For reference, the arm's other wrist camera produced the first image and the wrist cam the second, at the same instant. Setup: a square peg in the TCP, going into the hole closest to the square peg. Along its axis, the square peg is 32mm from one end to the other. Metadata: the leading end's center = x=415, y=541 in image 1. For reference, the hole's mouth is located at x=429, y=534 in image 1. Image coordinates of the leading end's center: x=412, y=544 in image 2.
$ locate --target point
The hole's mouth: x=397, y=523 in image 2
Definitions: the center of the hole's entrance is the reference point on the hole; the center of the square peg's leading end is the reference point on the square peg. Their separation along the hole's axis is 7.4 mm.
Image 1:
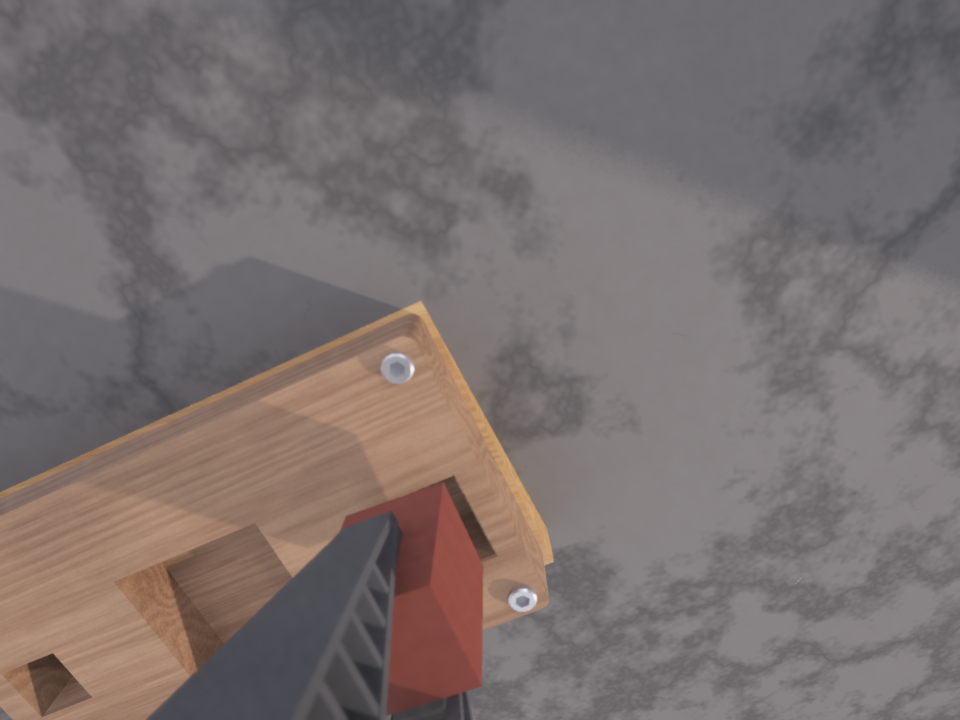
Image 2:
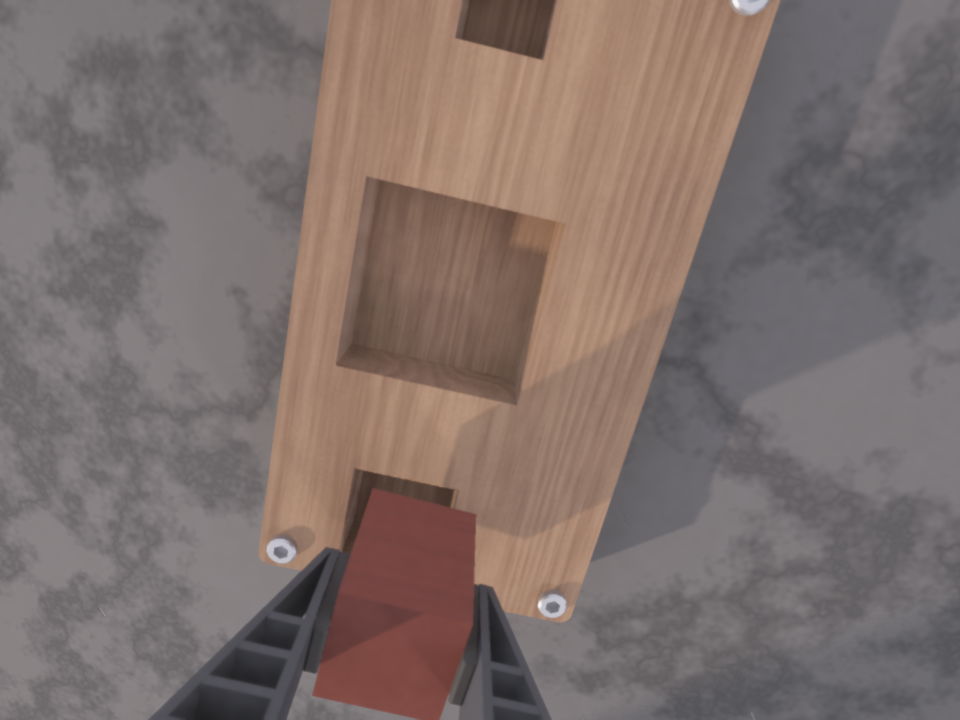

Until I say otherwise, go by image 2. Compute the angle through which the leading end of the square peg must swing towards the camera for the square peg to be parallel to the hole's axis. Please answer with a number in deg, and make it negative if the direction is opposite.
0
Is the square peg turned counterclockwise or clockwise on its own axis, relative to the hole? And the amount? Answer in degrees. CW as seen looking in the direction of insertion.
clockwise, 3°
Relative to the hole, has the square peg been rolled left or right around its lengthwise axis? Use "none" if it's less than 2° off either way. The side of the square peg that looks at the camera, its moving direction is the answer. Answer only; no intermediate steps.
right
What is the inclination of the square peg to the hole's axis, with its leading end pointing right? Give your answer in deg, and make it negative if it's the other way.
-1
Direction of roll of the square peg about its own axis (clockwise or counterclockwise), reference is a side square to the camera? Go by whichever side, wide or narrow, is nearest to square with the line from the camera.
clockwise
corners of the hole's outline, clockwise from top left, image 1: x=361, y=513, x=452, y=476, x=495, y=555, x=407, y=589
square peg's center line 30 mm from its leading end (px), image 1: x=396, y=646
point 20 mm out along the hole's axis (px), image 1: x=421, y=595
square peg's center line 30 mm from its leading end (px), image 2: x=392, y=650
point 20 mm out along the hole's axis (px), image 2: x=382, y=581
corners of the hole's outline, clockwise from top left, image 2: x=355, y=469, x=457, y=491, x=436, y=574, x=340, y=554
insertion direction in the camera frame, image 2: [0.02, -0.33, 0.94]
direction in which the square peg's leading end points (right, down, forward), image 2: [0.00, -0.33, 0.94]
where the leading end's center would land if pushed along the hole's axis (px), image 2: x=416, y=525
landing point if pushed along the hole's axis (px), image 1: x=418, y=521
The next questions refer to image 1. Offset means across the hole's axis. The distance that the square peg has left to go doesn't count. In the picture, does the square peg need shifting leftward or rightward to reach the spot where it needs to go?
It needs shifting rightward.
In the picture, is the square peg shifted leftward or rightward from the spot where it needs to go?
It's shifted leftward.
